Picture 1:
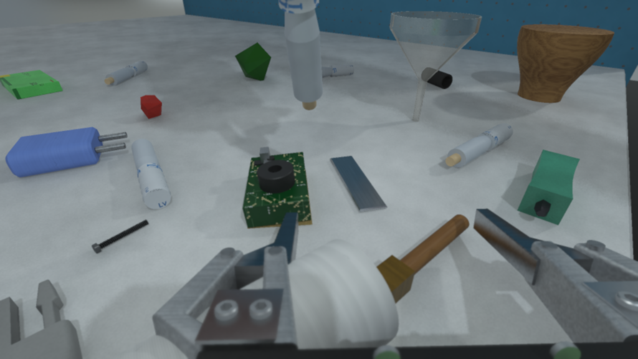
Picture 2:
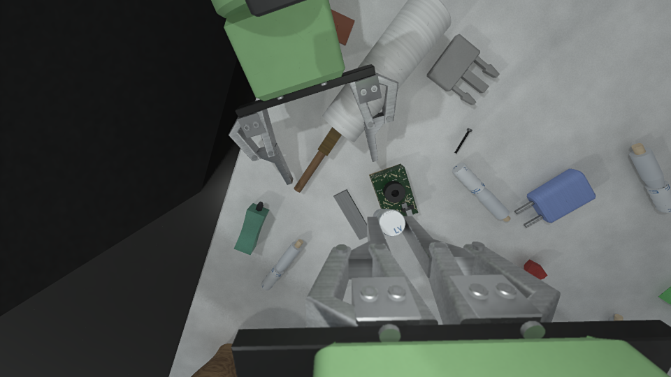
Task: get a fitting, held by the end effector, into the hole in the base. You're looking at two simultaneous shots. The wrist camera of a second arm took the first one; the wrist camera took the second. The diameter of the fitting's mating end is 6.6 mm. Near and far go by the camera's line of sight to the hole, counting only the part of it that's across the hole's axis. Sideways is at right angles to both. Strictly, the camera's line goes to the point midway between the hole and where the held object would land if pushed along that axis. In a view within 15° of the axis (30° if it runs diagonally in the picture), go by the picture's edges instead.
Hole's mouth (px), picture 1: (274, 168)
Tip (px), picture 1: (309, 105)
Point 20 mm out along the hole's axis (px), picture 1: (268, 133)
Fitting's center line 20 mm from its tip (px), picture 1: (305, 69)
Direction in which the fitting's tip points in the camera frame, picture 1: [0.05, 0.55, 0.83]
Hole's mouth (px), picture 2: (395, 193)
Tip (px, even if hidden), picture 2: (380, 216)
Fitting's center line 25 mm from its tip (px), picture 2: (383, 218)
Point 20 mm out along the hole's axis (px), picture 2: (401, 201)
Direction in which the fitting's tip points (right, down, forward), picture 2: [0.11, 0.07, 0.99]
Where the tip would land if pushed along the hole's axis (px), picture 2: (374, 202)
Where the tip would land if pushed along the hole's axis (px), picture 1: (315, 162)

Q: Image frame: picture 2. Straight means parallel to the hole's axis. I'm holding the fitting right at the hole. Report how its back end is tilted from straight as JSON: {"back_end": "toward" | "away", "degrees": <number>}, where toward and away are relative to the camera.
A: {"back_end": "toward", "degrees": 23}

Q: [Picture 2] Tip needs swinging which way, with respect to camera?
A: Toward the camera.

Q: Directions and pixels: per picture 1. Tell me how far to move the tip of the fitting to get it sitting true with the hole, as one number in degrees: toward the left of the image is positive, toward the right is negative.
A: 2°

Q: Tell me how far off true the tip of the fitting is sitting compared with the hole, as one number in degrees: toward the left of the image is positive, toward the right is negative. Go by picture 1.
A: -2°

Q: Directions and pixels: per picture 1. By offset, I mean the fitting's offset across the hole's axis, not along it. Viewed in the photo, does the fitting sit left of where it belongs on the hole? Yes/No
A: No
